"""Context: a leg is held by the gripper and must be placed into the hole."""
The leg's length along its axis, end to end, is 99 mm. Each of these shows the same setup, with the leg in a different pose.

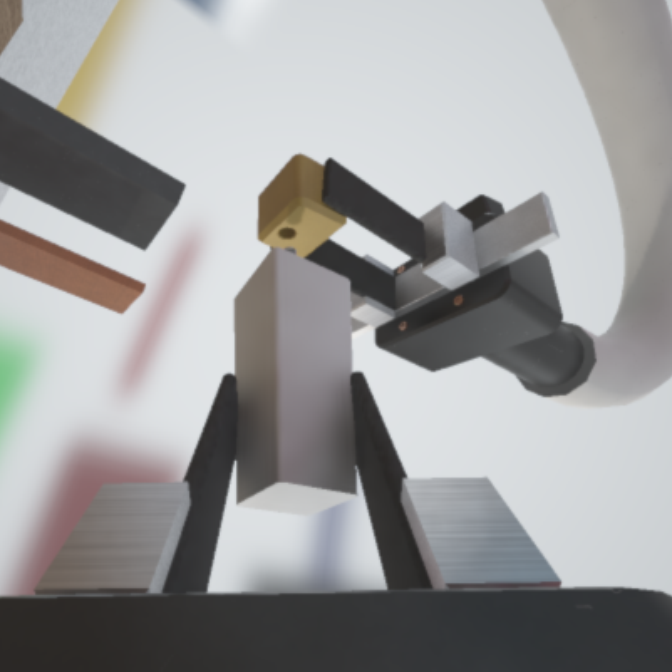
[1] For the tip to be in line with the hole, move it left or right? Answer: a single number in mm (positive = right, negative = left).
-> -0.9
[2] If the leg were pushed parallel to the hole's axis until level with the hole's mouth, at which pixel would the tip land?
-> [289, 235]
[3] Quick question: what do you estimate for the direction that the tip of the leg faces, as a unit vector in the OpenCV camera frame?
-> [-0.02, -0.80, 0.60]

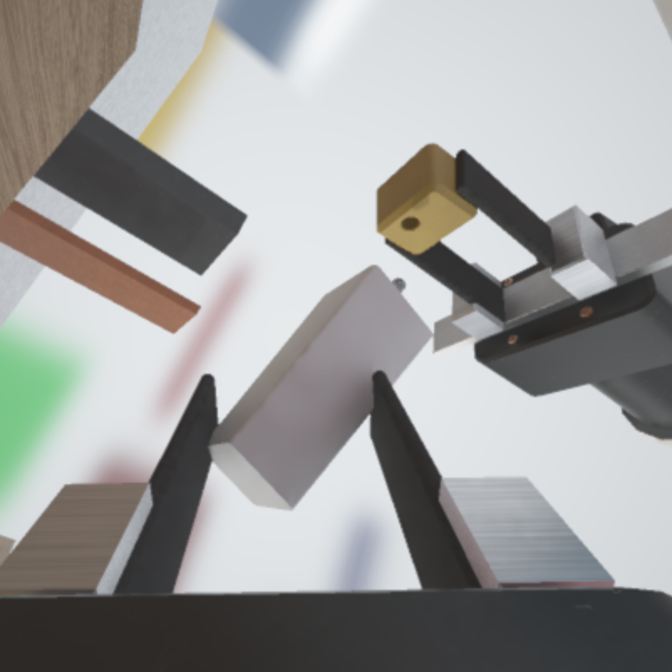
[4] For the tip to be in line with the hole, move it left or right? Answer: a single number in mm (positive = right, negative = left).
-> 4.8
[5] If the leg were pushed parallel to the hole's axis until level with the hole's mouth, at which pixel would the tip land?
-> [399, 243]
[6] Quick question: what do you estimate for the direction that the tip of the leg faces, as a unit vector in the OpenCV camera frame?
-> [0.58, -0.60, 0.55]

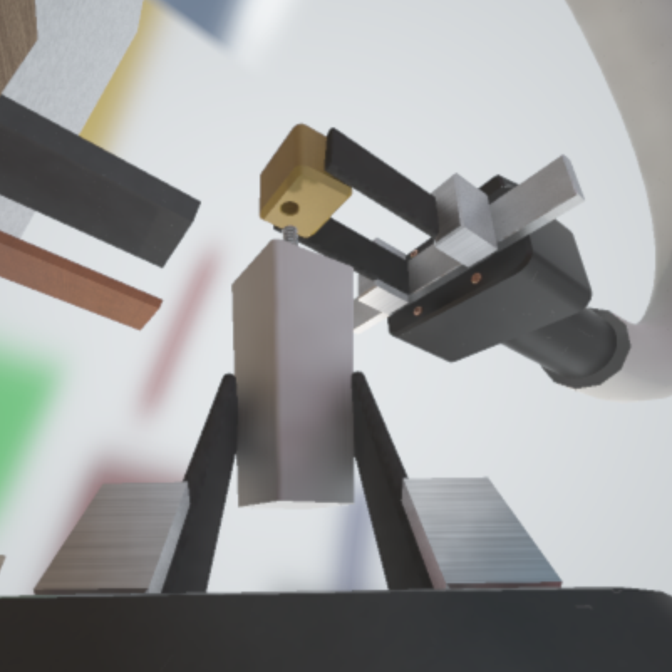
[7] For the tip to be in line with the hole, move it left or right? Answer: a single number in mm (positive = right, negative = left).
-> 0.0
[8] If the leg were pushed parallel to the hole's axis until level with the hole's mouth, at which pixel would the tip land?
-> [289, 208]
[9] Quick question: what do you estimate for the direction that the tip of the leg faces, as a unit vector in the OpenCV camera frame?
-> [-0.01, -0.90, 0.44]

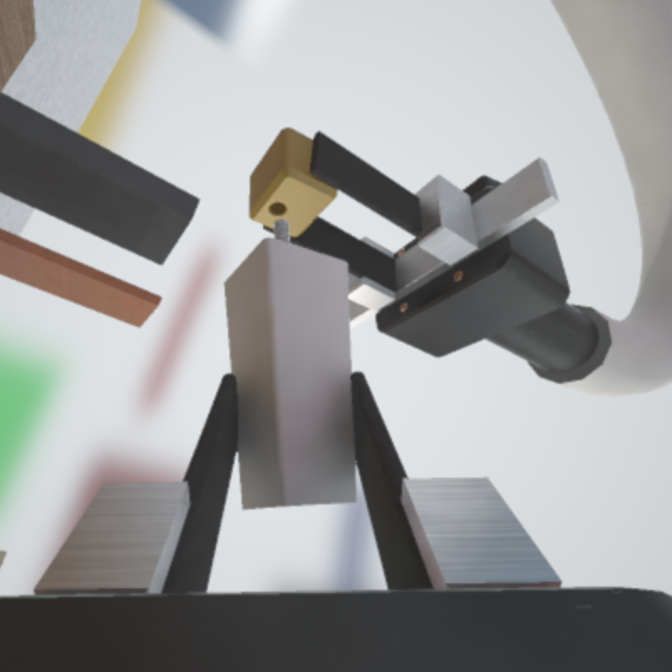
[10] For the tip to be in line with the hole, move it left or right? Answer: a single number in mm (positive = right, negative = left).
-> -1.3
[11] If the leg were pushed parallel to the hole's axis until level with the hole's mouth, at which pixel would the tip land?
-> [280, 192]
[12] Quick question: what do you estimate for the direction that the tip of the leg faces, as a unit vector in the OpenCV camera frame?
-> [-0.06, -0.92, 0.39]

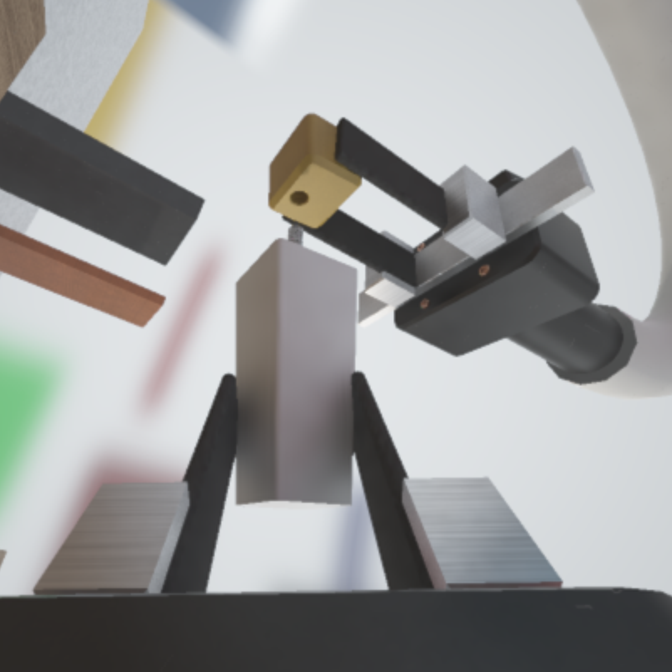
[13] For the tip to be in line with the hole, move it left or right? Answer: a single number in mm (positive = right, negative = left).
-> 1.6
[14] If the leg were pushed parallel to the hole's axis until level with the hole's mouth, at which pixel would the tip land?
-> [295, 200]
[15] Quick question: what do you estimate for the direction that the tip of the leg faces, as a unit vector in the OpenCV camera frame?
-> [0.01, -0.90, 0.44]

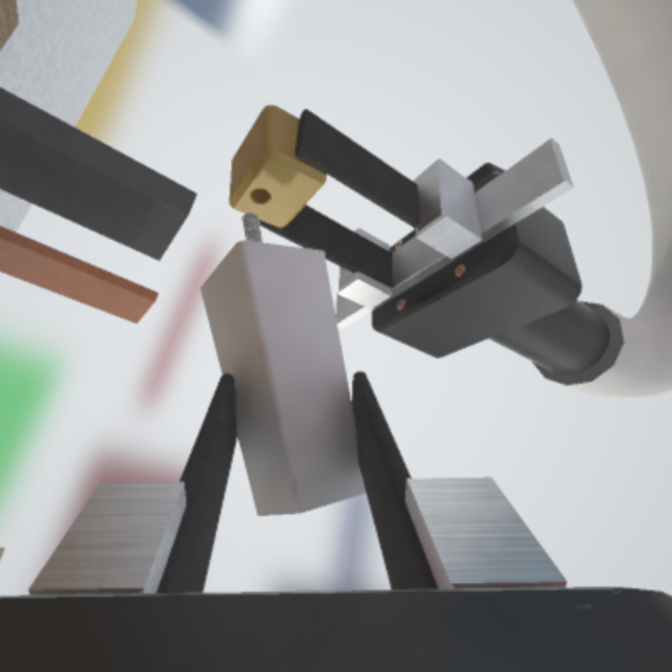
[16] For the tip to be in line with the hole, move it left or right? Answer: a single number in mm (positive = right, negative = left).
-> 3.9
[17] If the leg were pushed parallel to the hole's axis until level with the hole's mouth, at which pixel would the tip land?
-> [250, 195]
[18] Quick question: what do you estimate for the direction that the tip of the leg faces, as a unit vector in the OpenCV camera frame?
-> [-0.21, -0.93, 0.30]

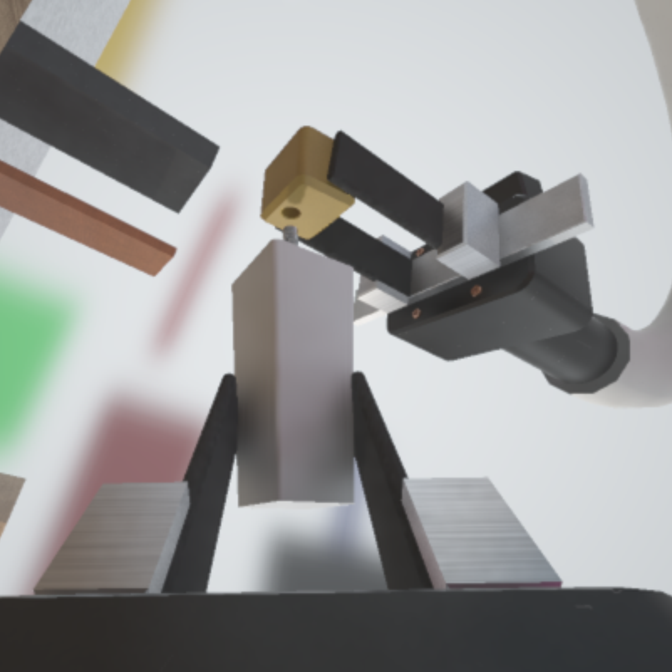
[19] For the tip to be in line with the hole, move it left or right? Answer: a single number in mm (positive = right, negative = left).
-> -0.2
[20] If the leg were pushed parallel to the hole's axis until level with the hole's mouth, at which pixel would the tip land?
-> [291, 213]
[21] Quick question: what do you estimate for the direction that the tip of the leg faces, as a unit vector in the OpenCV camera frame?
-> [-0.01, -0.90, 0.44]

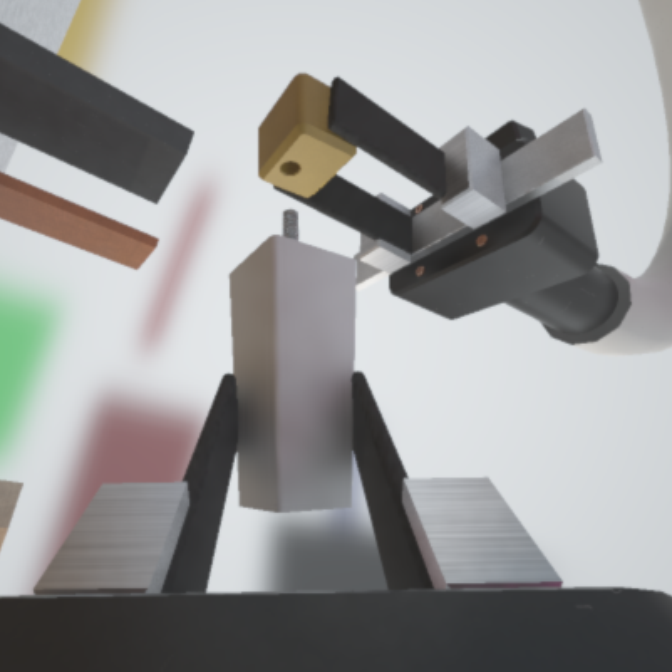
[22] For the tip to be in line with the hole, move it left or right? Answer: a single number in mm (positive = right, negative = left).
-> 0.3
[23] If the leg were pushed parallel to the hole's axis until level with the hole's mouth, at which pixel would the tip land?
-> [289, 168]
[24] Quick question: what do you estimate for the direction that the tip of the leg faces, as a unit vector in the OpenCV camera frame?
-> [-0.01, -0.95, 0.31]
